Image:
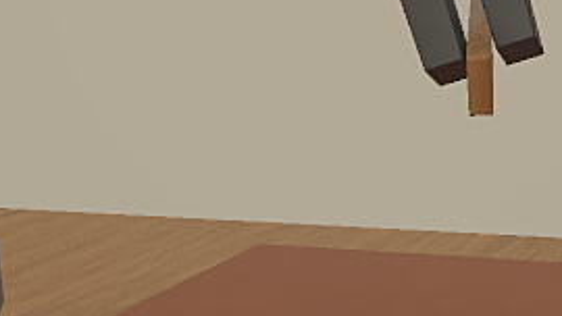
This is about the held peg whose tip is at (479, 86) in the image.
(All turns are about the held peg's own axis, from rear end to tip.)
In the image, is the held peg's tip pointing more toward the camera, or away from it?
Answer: toward
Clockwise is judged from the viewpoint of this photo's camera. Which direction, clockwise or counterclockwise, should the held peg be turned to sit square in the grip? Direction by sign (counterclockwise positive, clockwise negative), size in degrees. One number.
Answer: +15
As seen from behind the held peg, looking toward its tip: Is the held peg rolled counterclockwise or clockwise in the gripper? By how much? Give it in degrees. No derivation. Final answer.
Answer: counterclockwise, 15 degrees
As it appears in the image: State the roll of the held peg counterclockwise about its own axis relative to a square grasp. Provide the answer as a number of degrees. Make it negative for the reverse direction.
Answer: -15
